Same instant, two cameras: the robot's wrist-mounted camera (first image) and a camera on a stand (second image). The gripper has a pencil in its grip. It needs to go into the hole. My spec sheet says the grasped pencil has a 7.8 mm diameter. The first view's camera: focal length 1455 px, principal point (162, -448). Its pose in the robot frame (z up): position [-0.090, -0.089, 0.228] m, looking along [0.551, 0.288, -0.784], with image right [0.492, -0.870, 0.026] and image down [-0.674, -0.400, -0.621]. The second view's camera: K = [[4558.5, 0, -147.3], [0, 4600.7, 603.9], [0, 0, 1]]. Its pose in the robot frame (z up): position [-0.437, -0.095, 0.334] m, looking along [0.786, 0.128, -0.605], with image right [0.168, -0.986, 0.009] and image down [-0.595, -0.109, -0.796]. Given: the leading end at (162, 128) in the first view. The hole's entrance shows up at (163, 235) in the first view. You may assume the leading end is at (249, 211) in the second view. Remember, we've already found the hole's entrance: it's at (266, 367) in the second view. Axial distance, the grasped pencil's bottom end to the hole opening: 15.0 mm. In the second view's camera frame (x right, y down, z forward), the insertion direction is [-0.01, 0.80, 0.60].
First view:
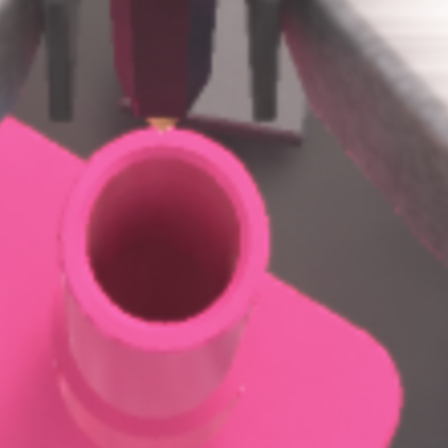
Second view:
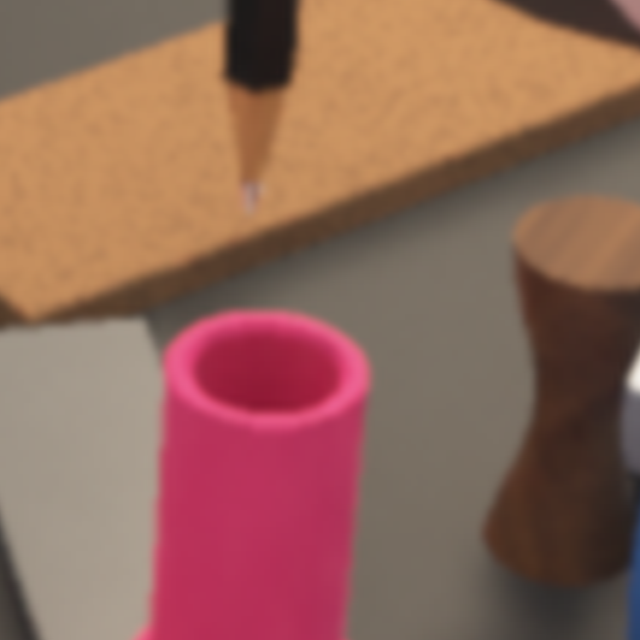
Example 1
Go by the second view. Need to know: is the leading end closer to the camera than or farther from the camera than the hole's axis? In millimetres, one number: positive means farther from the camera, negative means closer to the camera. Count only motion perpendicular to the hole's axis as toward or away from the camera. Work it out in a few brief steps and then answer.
The second view: leading end at (249, 211), hole at (266, 367)
The first view: leading end at (162, 128), hole at (163, 235)
Let g be the gap along the axis, d the offset away from the second view's camera, and s the offset to the right in the second view
s ≈ -2.8 mm
In the second view it looks 15.1 mm out along the axis: 0.83 g + 0.56 d = 15.1
In the first view it looks 8.8 mm out along the axis: 0.23 g + 0.92 d - 0.33 s = 8.8
Solving: g = 14.9 mm, d = 4.8 mm
Answer: 4.8

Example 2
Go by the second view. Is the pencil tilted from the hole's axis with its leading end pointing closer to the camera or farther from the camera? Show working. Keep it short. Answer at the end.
If it were straight, the pencil would be seen about 58° from end-on
It's seen about 55° from end-on
Its upper end leans 58 - 55 = 3° closer to the camera, so its leading end points farther from the camera
Answer: Farther

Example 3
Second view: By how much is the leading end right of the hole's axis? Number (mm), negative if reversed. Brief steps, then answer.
Leading end at (249, 211), hole at (266, 367)
Gap along the axis ≈ 15.0 mm
Pushed straight in, it lands at (240, 338)
Its miss has a component of 28.3 px left
Scale that way ≈ 9.98 px/mm
Offset = 28.3 / 9.98 = 2.8 mm
Answer: -2.8
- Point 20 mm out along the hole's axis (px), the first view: (169, 176)
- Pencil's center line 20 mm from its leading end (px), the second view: (261, 39)
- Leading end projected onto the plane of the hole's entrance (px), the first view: (158, 175)

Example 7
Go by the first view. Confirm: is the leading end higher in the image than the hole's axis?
Yes

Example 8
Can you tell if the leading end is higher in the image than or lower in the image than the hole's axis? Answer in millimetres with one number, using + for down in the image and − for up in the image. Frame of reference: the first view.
-5.5
